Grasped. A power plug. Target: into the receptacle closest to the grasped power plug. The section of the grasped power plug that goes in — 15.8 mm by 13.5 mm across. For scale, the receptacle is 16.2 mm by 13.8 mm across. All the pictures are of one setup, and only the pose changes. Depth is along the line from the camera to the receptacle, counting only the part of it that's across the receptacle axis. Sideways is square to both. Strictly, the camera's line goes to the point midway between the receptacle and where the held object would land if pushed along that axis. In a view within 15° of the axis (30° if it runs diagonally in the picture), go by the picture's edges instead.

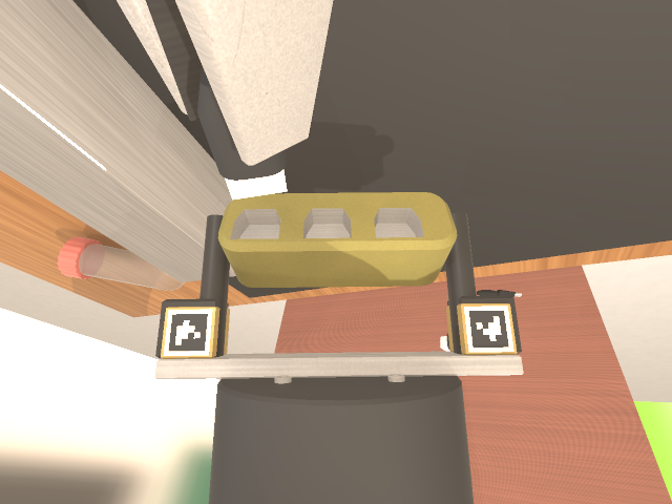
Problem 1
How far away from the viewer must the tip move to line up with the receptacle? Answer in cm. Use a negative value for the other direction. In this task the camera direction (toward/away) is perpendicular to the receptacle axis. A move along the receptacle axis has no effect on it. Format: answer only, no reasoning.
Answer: -0.02

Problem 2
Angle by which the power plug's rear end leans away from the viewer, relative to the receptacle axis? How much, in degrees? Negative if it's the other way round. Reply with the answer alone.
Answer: 1

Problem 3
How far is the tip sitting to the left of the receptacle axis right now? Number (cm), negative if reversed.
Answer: -0.41
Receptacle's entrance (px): [257, 223]
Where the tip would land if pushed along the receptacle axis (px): [268, 220]

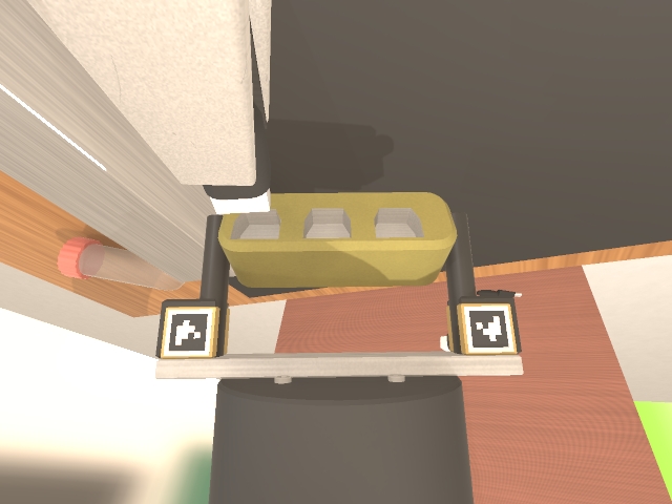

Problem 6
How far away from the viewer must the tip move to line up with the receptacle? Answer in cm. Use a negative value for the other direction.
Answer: -0.12

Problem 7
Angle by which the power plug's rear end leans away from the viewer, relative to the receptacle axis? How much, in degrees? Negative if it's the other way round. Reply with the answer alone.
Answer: -2

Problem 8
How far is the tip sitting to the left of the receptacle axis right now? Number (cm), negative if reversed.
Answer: 0.11
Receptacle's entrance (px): [257, 223]
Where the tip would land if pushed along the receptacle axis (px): [253, 222]

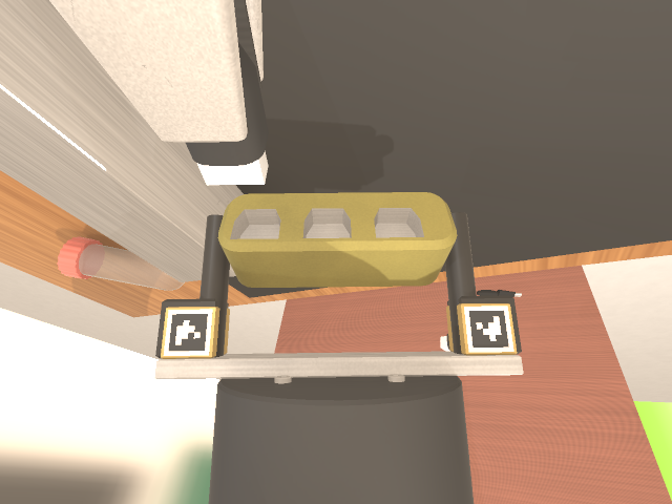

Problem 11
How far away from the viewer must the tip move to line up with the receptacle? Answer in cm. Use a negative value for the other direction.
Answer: 0.00

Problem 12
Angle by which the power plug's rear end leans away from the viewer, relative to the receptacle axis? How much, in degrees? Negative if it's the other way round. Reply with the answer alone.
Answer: 0

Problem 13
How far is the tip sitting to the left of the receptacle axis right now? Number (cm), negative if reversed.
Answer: 0.00
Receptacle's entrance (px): [257, 223]
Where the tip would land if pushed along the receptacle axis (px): [257, 223]

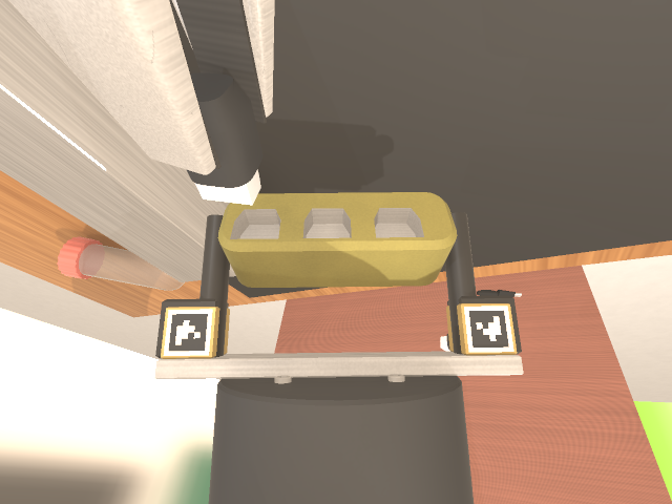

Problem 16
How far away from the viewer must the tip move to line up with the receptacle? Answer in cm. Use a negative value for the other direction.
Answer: -0.38

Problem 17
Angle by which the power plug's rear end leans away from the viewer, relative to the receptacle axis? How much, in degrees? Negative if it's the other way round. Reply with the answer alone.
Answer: 0

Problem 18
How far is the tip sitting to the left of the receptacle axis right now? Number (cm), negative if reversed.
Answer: 0.29
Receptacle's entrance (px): [257, 223]
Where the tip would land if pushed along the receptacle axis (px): [246, 218]

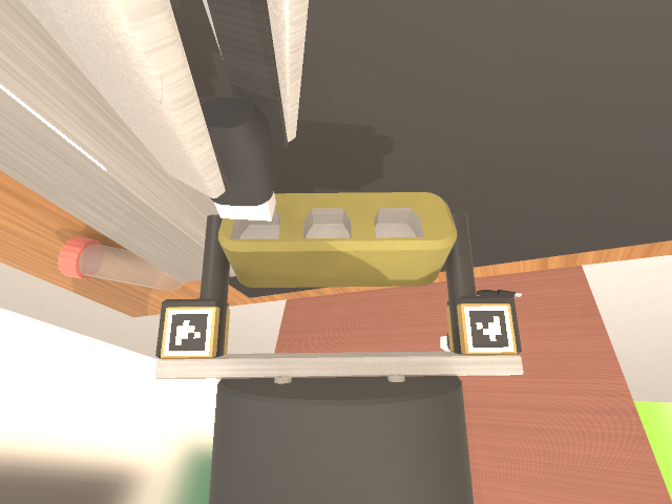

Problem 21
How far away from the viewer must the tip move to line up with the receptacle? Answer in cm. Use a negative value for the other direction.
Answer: 0.00

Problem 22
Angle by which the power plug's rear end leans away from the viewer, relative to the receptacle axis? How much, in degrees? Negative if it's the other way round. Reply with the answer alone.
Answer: 0

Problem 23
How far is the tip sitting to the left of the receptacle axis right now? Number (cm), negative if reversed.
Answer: 0.00
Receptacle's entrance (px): [257, 223]
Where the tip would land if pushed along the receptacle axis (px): [257, 223]
